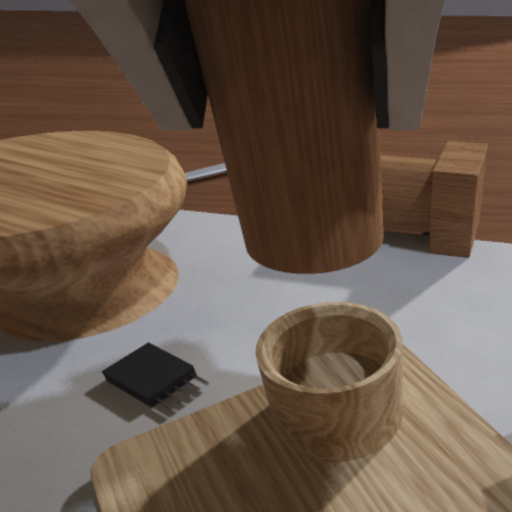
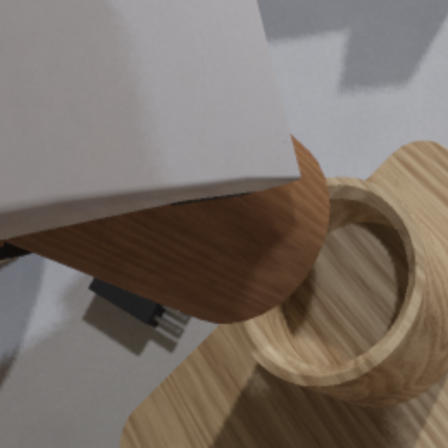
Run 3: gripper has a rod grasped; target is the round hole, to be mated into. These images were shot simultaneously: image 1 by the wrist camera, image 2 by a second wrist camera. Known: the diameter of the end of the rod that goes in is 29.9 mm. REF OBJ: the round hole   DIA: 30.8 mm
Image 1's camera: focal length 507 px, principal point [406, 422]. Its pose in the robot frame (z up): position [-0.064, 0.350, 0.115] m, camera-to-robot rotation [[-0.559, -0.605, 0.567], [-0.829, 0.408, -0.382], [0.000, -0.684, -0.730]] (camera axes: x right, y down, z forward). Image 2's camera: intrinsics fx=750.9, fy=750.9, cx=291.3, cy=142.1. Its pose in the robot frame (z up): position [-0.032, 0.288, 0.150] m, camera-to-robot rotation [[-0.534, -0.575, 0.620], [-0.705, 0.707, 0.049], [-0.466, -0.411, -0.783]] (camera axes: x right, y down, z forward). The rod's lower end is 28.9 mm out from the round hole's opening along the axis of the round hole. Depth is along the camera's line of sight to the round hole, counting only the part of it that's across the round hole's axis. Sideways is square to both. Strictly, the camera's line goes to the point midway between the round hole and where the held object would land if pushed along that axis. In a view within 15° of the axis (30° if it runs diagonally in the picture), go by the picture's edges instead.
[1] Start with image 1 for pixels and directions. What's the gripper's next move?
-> It's lined up and straight, so push it straight in.
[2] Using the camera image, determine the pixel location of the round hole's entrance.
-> [329, 342]
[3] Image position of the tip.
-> [315, 237]
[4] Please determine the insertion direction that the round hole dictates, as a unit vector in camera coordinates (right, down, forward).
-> [0.00, 0.68, 0.73]
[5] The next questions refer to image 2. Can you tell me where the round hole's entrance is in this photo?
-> [322, 275]
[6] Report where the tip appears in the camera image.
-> [238, 222]
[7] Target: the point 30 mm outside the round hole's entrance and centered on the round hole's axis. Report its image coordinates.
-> [234, 219]
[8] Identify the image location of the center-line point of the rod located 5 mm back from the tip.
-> [219, 211]
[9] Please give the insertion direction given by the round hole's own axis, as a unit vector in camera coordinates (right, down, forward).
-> [0.47, 0.41, 0.78]
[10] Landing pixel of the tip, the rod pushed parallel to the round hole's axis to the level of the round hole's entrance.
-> [322, 275]
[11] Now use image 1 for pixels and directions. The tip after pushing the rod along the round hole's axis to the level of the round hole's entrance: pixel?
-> [329, 342]
